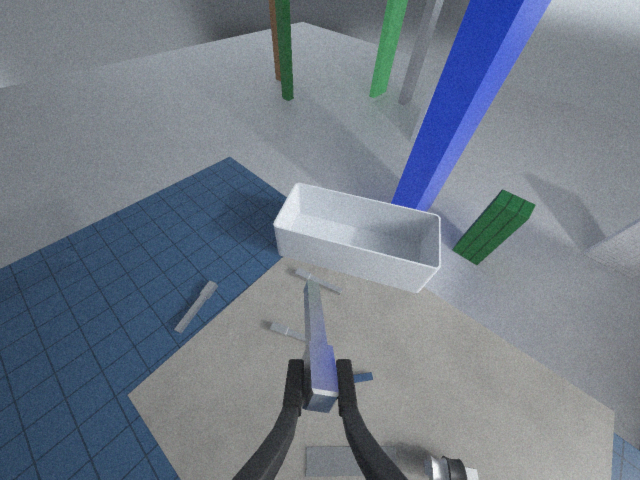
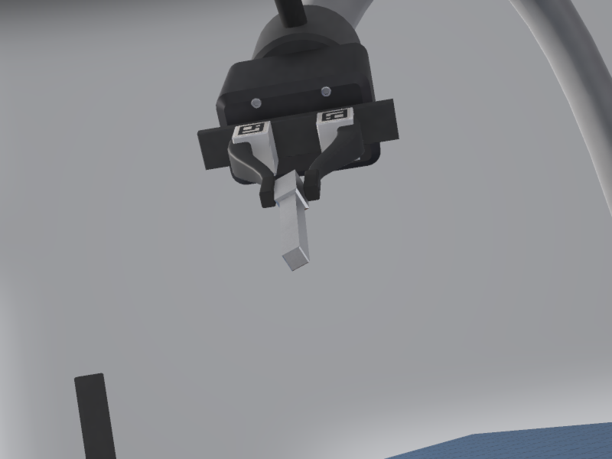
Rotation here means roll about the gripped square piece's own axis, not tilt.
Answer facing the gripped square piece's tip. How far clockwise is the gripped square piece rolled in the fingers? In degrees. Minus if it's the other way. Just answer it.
-20

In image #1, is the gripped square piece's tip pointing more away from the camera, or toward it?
Away

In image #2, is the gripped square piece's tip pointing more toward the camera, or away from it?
Toward

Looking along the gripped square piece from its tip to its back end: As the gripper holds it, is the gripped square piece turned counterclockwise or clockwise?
Counterclockwise

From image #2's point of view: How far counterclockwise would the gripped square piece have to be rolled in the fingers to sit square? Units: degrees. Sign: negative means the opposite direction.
-20
